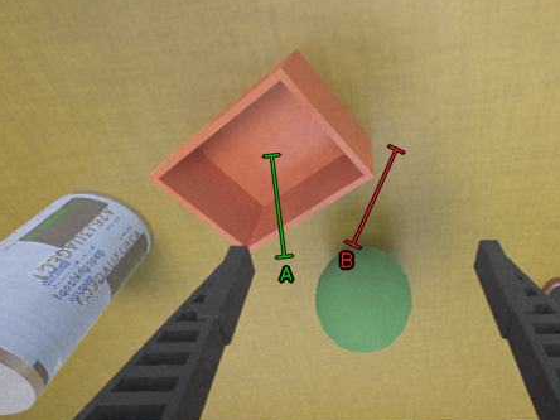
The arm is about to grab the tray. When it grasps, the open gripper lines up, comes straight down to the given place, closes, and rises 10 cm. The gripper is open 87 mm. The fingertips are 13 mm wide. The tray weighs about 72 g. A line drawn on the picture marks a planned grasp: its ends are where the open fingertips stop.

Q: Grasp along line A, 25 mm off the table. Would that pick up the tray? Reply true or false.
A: true
